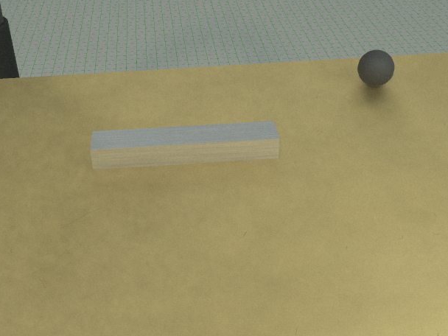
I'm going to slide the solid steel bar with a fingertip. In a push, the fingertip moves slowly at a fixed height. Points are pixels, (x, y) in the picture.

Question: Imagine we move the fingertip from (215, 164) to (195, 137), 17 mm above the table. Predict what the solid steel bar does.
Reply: It slides, and turns counterclockwise by about 15° (seen from above).
